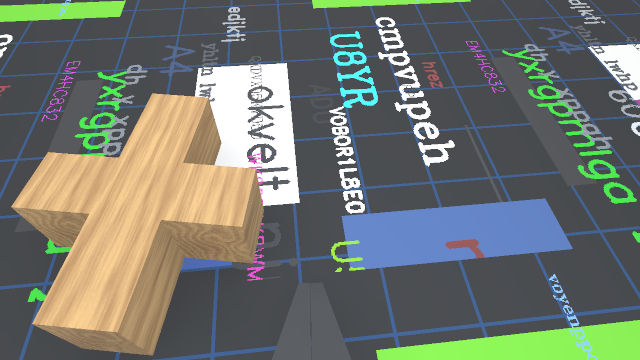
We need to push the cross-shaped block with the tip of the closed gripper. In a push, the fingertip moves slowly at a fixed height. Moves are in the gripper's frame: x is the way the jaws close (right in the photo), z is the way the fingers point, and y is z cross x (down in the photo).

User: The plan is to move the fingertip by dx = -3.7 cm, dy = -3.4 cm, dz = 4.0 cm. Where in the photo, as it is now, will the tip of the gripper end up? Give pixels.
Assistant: [229, 188]

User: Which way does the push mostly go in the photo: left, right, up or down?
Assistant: up

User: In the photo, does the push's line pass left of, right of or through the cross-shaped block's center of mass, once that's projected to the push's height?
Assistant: Right of it

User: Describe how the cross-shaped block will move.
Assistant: It slides, and turns counterclockwise by about 25° (seen from above).
